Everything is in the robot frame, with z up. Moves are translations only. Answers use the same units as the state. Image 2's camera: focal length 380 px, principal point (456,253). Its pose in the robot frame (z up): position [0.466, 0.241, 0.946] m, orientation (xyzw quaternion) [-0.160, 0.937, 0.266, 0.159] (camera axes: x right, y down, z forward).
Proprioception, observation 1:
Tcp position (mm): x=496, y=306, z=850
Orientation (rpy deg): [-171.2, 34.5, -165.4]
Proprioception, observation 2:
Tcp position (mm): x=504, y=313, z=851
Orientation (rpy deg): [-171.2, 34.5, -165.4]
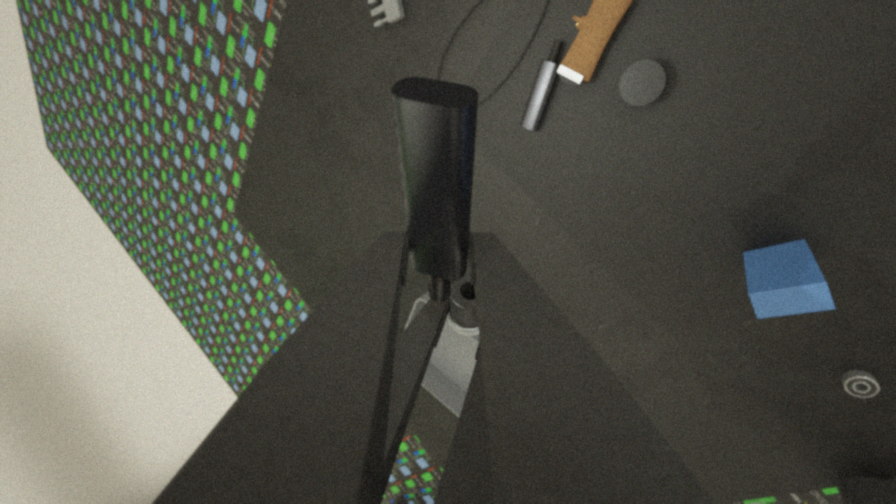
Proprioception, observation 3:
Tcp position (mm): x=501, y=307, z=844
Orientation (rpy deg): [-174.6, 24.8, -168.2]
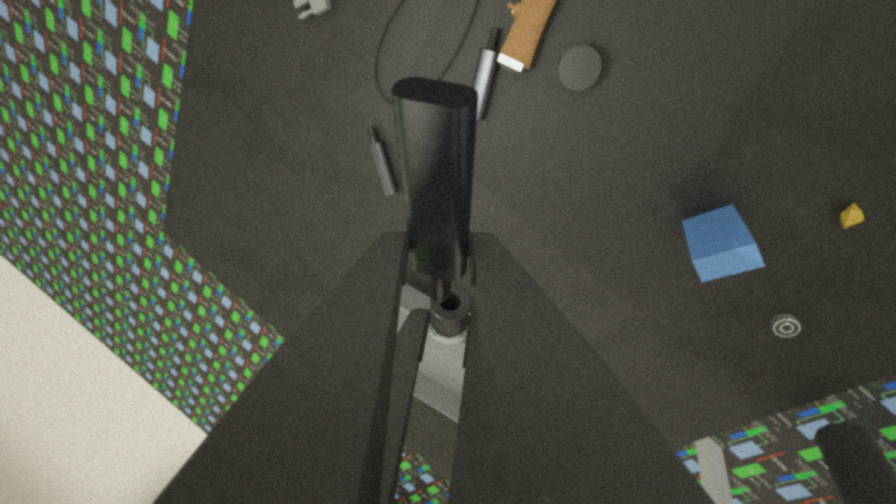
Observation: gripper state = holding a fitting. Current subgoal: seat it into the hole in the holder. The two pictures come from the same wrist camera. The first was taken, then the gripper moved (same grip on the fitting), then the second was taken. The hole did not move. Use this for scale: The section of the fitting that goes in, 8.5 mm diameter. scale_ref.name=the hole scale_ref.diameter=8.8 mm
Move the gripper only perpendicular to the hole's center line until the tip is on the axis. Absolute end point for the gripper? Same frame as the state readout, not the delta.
x=498, y=305, z=840

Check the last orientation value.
[-174.6, 24.8, -168.2]

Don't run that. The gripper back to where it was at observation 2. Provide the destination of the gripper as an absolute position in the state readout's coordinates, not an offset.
x=504, y=313, z=851
